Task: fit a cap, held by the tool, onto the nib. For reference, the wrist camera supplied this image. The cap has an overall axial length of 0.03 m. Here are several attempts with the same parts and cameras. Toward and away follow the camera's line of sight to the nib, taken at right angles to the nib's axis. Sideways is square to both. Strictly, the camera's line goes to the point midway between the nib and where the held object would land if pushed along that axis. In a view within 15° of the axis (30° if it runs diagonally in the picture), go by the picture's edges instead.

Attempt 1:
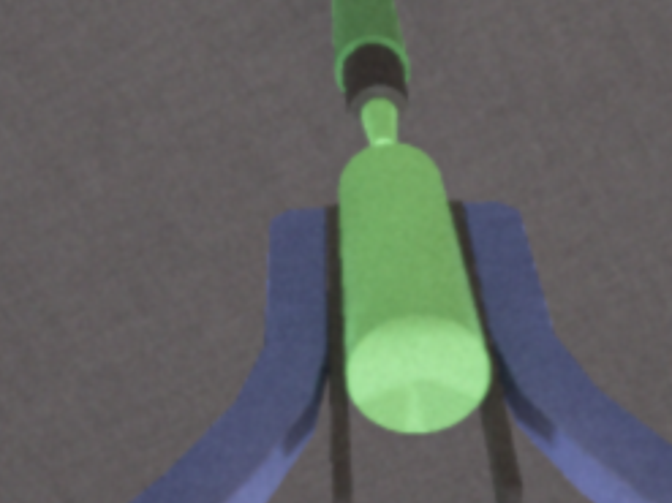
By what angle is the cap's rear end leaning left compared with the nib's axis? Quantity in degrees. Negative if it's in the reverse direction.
0
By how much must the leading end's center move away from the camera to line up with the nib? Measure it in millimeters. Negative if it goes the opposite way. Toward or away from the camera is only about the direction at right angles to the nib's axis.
0.0
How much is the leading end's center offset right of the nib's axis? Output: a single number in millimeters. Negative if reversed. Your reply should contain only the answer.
0.0
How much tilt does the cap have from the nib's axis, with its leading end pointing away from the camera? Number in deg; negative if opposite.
0
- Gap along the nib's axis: 9.5 mm

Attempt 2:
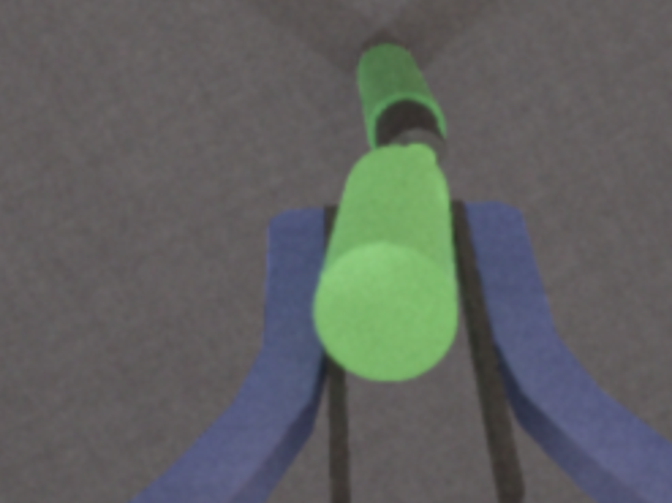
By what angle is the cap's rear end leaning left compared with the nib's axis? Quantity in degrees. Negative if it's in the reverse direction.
+6
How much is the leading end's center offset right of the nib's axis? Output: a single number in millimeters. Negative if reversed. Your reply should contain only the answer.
-3.4
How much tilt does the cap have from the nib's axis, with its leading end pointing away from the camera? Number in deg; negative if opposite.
+2
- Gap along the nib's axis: 2.0 mm

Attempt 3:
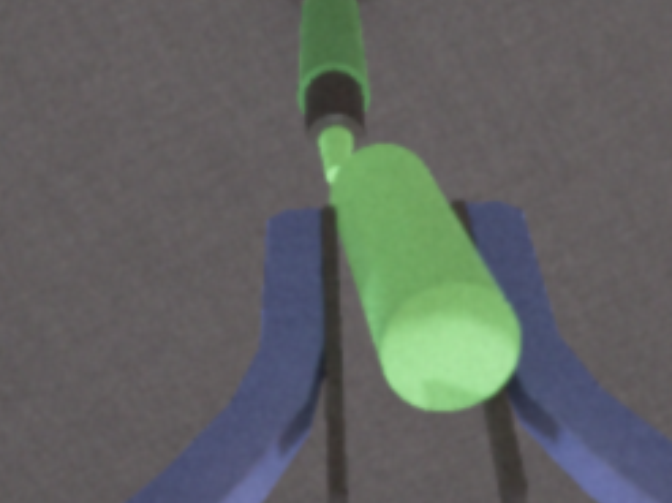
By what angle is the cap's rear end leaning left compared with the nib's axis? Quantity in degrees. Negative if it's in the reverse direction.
-7
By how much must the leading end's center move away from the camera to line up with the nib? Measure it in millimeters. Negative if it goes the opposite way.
+5.0
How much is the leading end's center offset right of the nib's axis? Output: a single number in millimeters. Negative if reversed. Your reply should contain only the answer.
+4.8
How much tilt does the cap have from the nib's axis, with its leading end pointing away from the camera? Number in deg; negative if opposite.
+5
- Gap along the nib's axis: 13.6 mm

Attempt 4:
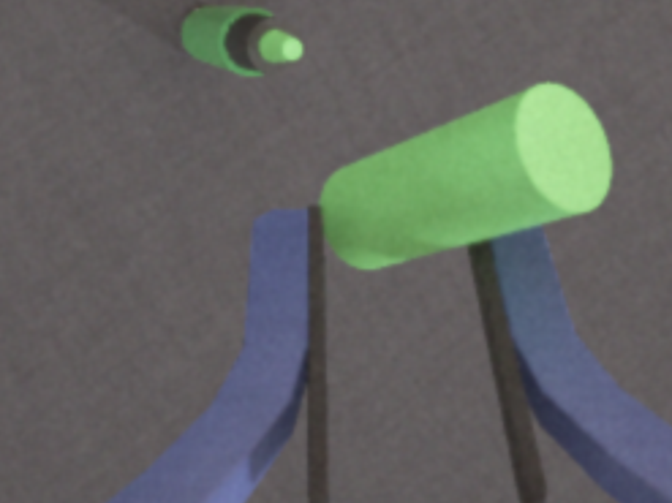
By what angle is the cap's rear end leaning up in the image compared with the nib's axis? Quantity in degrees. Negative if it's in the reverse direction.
+28
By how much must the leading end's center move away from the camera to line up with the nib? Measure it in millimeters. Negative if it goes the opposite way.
-8.7
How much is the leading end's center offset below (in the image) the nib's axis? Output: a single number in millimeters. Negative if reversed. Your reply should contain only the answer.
+14.9
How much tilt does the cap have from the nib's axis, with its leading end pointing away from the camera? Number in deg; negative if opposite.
-9
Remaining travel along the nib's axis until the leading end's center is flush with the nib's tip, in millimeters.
Unclear from nearly end-on: roughly 20 to 33 mm. A look from the side would help.

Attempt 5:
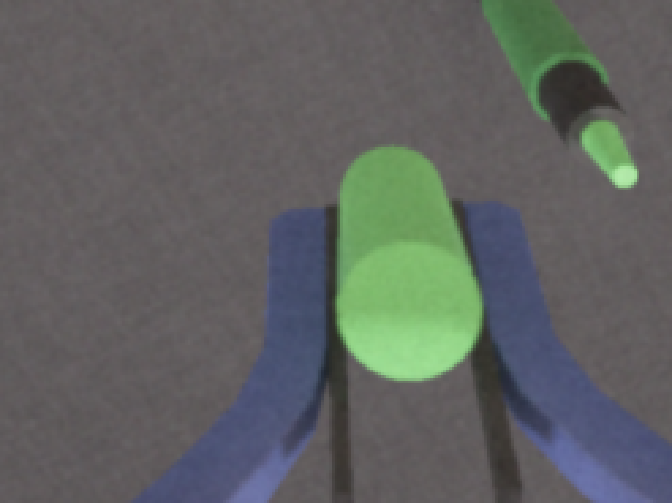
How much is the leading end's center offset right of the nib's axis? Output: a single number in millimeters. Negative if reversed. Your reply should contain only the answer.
-24.6
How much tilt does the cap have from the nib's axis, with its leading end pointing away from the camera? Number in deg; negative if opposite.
+12
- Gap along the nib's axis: 1.3 mm

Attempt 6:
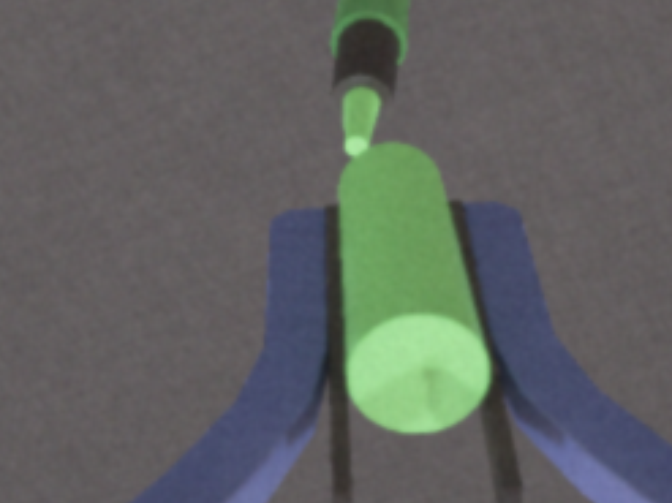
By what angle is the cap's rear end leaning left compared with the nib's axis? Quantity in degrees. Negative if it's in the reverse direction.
-6
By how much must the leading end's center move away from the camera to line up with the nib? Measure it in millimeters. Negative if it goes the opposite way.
+1.1
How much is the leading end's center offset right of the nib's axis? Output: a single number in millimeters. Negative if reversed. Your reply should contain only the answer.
+4.2
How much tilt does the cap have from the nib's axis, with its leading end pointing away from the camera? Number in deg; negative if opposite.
+9
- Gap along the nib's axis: 8.6 mm

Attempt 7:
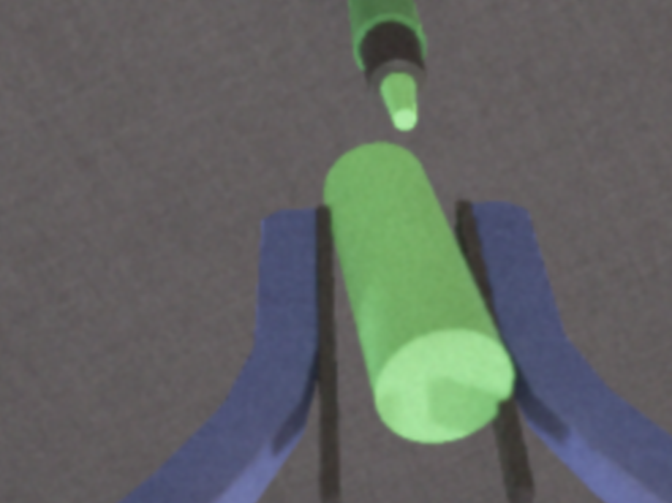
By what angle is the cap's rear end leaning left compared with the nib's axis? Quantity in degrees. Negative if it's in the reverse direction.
-7
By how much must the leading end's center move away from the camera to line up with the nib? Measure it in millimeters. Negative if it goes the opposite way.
-1.0
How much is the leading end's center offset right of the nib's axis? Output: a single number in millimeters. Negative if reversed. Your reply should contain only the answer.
-4.7
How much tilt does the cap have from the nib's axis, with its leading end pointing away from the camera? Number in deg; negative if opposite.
-4
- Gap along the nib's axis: 13.4 mm

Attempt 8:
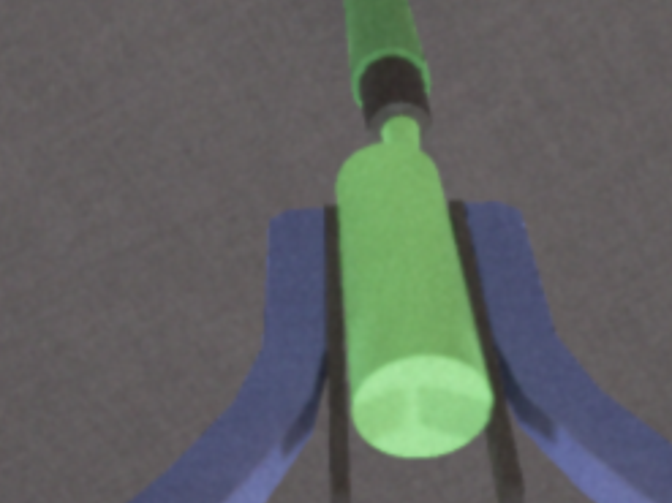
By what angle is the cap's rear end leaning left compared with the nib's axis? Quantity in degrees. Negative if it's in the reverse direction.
0
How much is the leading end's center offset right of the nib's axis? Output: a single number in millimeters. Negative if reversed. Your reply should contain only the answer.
-2.5
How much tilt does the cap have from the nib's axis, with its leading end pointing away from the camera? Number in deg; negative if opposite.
-7
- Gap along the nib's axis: 2.6 mm
